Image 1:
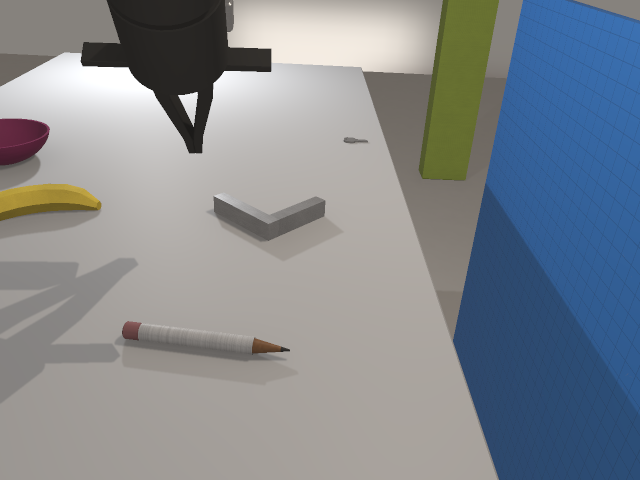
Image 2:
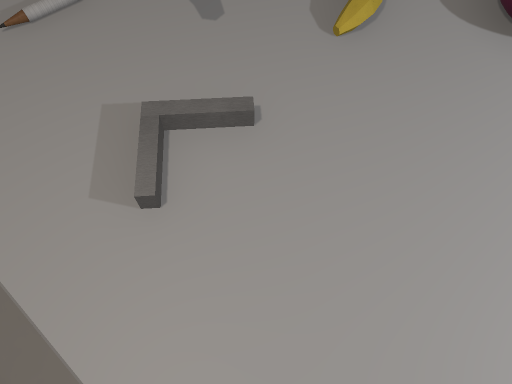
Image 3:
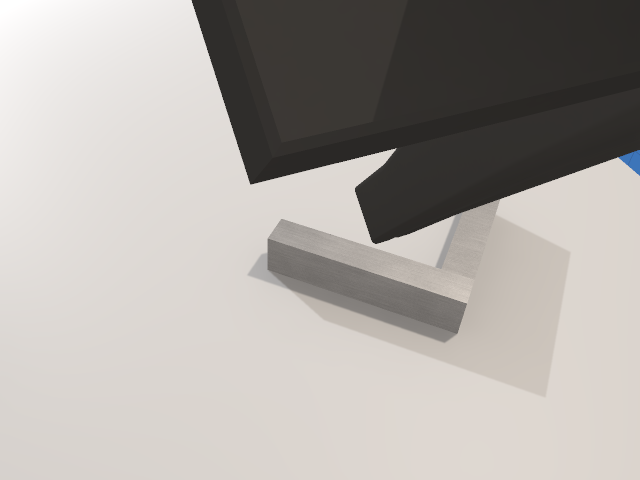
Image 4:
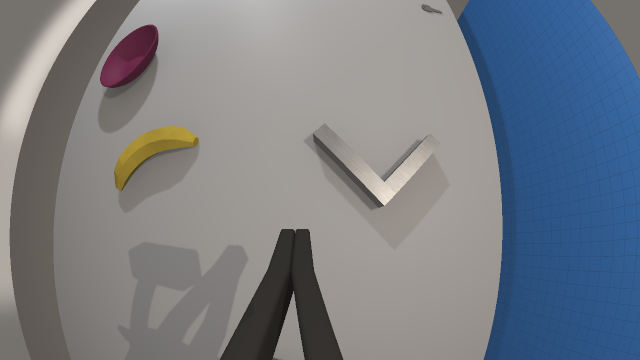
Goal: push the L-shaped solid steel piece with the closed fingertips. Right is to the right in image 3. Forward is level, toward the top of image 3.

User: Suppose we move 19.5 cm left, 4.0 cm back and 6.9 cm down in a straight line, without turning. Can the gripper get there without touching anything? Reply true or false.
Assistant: true
